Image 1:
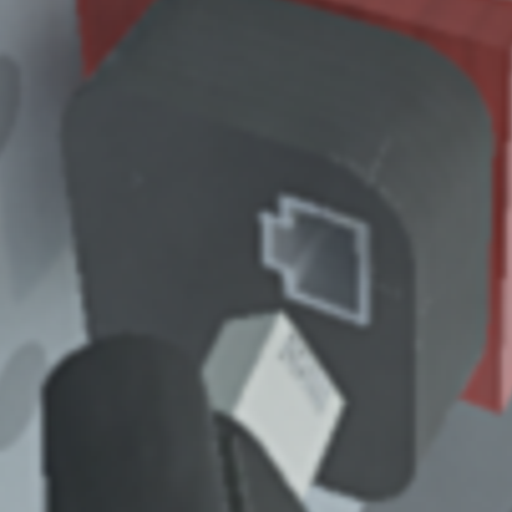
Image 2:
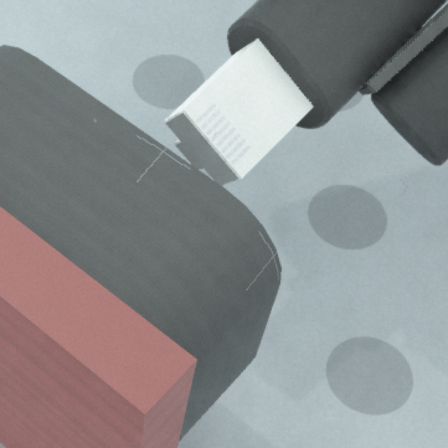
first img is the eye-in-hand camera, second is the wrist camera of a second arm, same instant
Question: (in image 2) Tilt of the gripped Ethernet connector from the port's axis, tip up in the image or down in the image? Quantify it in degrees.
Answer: 1° down
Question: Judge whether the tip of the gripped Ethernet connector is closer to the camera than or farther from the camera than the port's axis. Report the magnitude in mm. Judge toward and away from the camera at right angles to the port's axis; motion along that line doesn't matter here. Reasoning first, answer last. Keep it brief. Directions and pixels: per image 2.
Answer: Image 2: tip at [201, 150], port at [190, 215]
Image 1: tip at [285, 360], port at [325, 260]
Let g be the gap along the axis, d the offset away from image 2's camera, and s the offset downward in image 2
s ≈ -5.0 mm
In image 2 it looks 6.9 mm out along the axis: 0.87 g - 0.49 d - 0.01 s = 6.9
In image 1 it looks 10.2 mm out along the axis: 0.78 g + 0.44 d - 0.44 s = 10.2
Solving: g = 9.1 mm, d = 2.1 mm
Final answer: 2.1 mm farther
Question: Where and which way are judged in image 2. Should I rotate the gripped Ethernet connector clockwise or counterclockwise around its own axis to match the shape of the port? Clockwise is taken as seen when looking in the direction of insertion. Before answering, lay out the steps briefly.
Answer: Across its tip, its midline runs from [172, 116] to [229, 183]
Matched to the port, that would run from [168, 126] to [235, 175]
So it's rolled about 31° counterclockwise
Final answer: clockwise
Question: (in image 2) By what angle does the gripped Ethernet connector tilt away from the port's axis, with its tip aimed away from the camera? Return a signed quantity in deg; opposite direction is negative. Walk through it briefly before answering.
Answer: Tip at [201, 150]
30 mm back along its center line: [344, 10]
If it were straight, that would be at [334, 26]
The difference has a component of 20.6 px closer to the camera
At about 5.19 px/mm, that's 20.6 / 5.19 = 4.0 mm
Its tail end leans asin(4.0 / 30) = 8° that way, so its tip points farther from the camera
Final answer: 8
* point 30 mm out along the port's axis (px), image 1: [180, 480]
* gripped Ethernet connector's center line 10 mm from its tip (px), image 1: [251, 435]
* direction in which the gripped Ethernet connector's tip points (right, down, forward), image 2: [-0.69, 0.68, -0.25]
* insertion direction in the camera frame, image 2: [-0.67, 0.64, -0.38]
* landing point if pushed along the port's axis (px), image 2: [156, 192]
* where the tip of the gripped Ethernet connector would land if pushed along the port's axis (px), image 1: [324, 298]
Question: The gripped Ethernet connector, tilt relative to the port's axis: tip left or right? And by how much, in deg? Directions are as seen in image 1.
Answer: 6° left
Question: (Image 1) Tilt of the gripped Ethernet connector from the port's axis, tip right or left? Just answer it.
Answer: left
